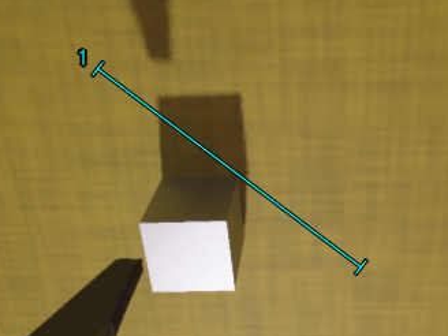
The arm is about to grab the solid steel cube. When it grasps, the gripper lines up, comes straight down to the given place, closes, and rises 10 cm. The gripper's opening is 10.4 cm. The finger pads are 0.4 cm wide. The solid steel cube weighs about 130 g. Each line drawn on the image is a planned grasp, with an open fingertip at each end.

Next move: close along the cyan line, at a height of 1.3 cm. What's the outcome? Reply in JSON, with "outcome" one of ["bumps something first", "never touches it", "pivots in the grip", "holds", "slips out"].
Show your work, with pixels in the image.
Open fingertips: (97, 68) and (360, 267)
Way in: clear.
Between the pads: nothing. They close 0.5 cm to the side of it.
Answer: {"outcome": "never touches it"}
